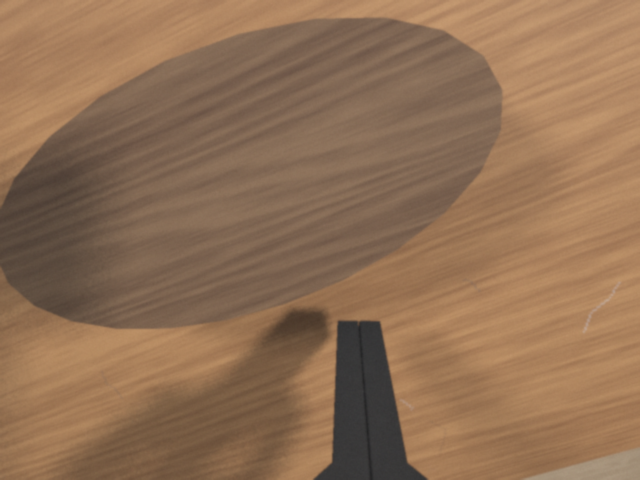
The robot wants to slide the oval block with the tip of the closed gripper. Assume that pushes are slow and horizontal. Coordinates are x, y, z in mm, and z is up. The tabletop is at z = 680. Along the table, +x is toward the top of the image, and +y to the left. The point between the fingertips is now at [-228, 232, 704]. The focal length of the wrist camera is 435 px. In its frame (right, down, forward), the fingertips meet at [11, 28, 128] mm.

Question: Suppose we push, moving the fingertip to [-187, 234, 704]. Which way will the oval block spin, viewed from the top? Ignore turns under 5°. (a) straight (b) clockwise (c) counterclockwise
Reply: c
